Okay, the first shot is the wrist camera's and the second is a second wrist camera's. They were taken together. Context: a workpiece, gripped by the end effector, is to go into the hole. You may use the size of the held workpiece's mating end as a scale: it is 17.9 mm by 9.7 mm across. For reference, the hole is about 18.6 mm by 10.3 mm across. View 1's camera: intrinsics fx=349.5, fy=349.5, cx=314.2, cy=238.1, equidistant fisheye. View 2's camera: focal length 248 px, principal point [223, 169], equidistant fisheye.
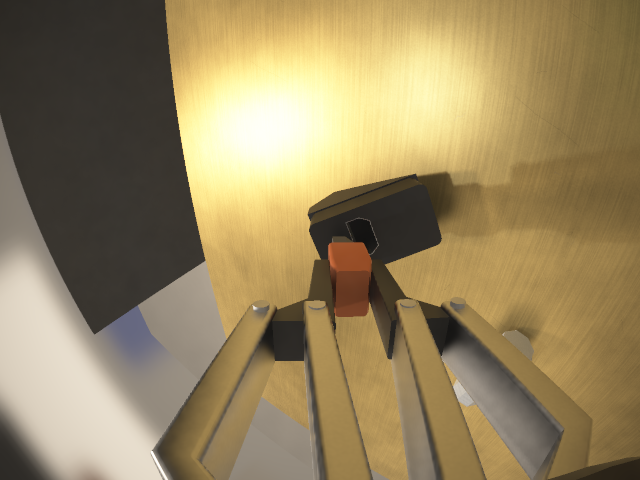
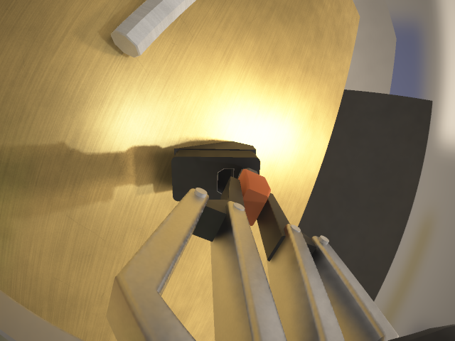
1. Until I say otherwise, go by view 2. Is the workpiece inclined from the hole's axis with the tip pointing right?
Yes
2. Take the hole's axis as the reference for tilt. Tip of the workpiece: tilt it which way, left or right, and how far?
3.6° to the left
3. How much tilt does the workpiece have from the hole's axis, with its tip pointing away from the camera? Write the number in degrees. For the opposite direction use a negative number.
1.2
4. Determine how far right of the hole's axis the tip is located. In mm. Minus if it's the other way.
12.2
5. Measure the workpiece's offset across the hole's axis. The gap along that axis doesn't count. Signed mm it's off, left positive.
-12.2 mm
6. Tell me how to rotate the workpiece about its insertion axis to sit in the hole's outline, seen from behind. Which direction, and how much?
Counterclockwise, 22.2 degrees
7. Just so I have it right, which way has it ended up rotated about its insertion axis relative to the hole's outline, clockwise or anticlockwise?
Clockwise
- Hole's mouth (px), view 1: [363, 236]
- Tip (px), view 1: [342, 254]
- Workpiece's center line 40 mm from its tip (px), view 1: [351, 292]
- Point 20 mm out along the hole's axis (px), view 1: [367, 251]
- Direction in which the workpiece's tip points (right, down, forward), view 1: [-0.01, -0.29, 0.96]
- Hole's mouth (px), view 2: [225, 182]
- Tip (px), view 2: [244, 180]
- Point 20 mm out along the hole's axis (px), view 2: [227, 193]
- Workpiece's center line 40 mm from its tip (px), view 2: [249, 206]
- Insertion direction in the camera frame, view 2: [-0.06, -0.29, 0.96]
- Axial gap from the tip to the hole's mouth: 5.2 mm
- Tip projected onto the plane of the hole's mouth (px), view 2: [243, 177]
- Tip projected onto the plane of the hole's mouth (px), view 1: [342, 251]
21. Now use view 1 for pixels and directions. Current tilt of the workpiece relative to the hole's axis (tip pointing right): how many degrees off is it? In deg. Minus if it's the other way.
-3.7
